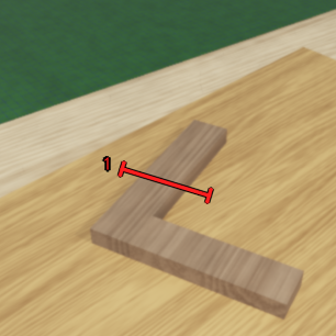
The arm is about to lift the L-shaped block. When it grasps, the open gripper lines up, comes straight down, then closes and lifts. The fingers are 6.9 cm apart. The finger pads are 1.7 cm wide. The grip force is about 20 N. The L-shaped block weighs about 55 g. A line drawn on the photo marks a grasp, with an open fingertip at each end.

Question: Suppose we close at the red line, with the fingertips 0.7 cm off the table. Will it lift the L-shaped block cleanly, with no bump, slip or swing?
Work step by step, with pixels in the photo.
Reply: Open fingertips: [122, 168] and [209, 195]
Way in: clear.
The fingers overlap it by 0.6 cm from their tips.
Width at the pads: 2.9 cm
Once gripped, the pads press on it head-on.
Weight: about 55 g
Center of mass: [183, 212], 3.5 cm horizontally from the middle of where it's gripped
The pads can hold that.
Answer: Yes
